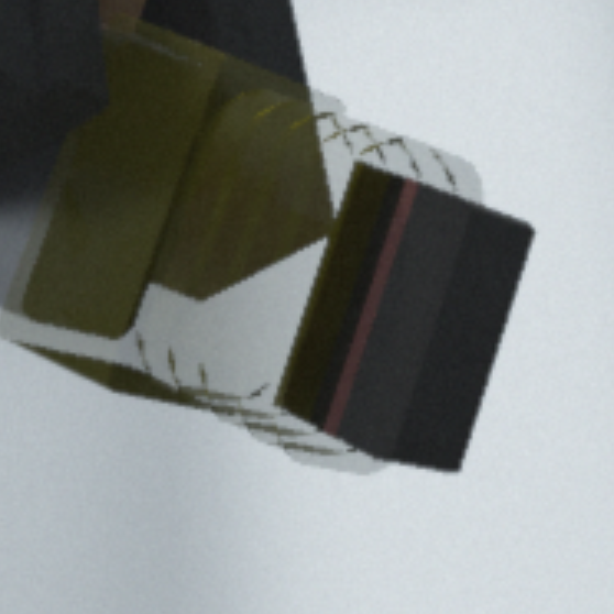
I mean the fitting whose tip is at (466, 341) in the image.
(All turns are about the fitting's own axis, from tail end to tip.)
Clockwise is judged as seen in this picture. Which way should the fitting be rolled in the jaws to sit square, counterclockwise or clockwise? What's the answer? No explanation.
Clockwise
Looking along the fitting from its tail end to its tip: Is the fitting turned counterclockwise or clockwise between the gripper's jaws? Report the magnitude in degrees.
5 degrees clockwise
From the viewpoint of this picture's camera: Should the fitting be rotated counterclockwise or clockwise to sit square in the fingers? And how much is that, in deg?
5 degrees clockwise
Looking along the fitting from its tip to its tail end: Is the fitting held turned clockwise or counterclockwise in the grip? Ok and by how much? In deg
5 degrees counterclockwise
